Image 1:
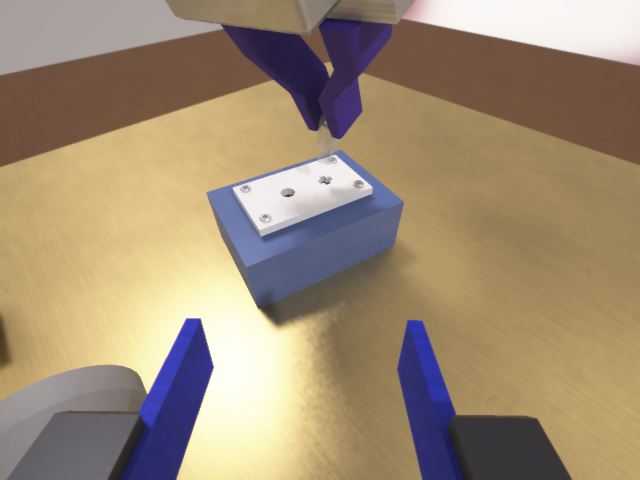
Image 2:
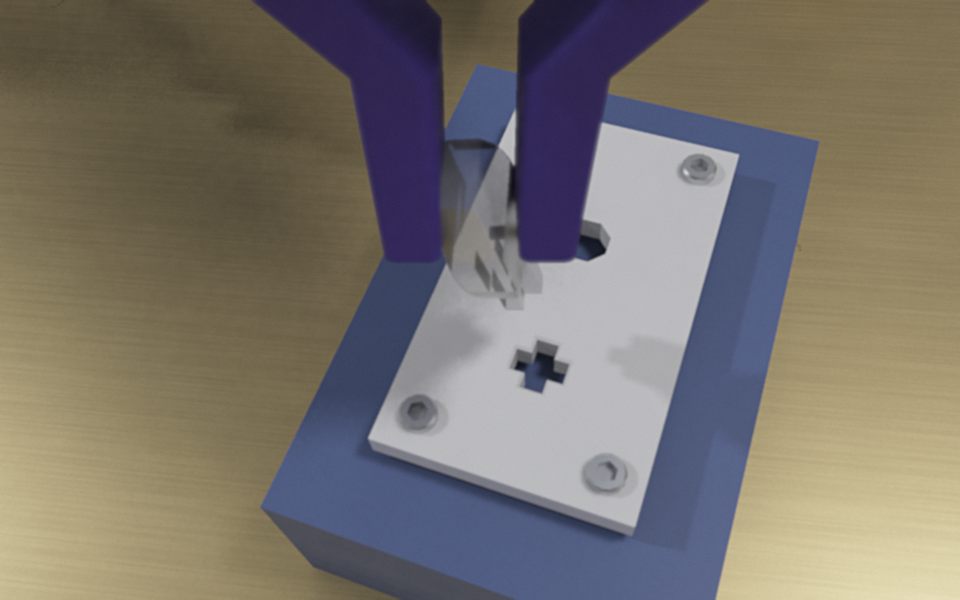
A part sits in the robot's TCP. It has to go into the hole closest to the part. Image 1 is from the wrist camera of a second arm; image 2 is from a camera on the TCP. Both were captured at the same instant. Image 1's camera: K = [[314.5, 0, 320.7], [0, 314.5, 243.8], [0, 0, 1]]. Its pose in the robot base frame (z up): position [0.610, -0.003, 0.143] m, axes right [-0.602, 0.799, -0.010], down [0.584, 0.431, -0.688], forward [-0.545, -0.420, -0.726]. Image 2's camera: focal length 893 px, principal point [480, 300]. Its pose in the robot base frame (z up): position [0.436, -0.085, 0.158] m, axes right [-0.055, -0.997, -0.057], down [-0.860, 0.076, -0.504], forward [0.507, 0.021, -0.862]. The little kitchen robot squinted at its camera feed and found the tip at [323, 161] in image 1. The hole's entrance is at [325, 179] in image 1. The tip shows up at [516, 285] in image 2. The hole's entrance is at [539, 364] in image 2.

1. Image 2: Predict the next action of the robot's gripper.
Swing the part's top 9 deg to the right and 10 deg further from the camera, pivoting on its tip. Twist it 14 deg clockwise, as seen from its top. Shift the part 3 mm to the right and 5 mm nearer to the camera. Then push it straight in.

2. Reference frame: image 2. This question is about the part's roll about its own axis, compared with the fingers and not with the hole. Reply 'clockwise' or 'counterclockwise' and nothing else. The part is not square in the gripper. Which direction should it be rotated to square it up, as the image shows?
counterclockwise

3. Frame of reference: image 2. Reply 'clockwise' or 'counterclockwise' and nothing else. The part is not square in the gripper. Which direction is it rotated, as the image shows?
clockwise

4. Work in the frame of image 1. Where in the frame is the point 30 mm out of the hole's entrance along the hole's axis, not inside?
[324, 127]

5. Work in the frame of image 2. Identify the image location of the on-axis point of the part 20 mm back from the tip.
[484, 222]

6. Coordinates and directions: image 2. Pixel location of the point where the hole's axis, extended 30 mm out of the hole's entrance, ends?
[539, 250]

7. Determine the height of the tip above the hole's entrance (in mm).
15

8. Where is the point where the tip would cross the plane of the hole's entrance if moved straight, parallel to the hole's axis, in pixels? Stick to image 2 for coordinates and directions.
[518, 337]

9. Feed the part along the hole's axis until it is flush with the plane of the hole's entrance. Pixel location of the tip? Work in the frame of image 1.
[323, 185]

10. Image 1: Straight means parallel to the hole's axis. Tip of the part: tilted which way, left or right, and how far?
13° to the left

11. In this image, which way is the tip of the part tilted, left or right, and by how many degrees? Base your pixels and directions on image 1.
Left, 13 degrees
